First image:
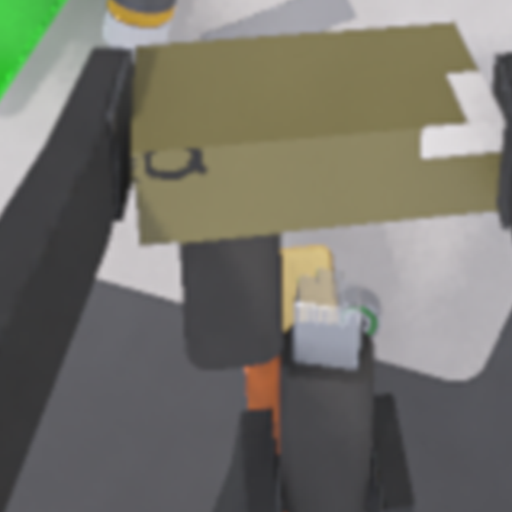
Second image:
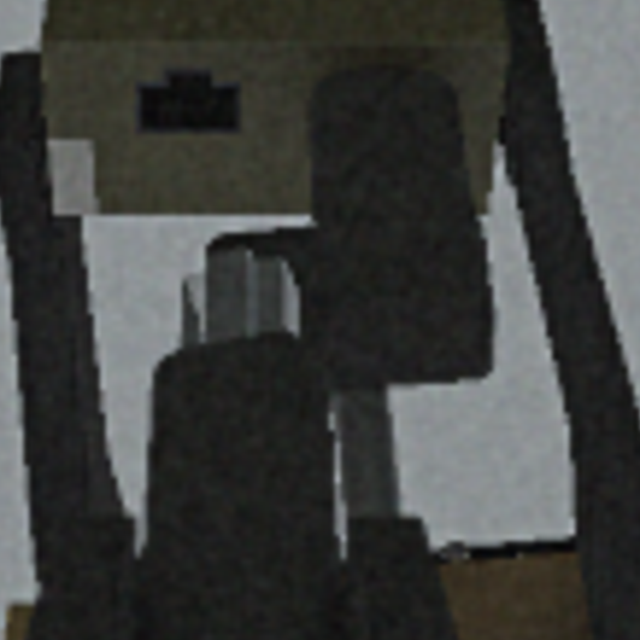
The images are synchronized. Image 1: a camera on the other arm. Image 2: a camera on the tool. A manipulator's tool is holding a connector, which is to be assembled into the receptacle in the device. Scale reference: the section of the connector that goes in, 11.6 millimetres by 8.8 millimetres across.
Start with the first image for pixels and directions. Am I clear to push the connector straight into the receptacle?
Not yet. Twist the connector 16° clockwise, as seen from its rear end. Move the connector 6.0 mm to the right and 3.2 mm away from the viewer. Then guide it straight in.
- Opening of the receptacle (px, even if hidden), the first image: (365, 148)
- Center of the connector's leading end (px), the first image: (328, 292)
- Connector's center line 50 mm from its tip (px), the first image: (324, 473)
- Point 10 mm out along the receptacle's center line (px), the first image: (363, 194)
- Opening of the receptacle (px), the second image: (188, 108)
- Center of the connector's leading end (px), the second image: (241, 285)
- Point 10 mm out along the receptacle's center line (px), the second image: (186, 159)
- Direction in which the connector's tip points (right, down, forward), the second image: [0.01, -0.61, 0.79]
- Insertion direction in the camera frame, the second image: [0.02, -0.63, 0.78]
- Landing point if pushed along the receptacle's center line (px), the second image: (241, 121)
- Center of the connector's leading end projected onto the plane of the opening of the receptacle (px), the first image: (329, 159)
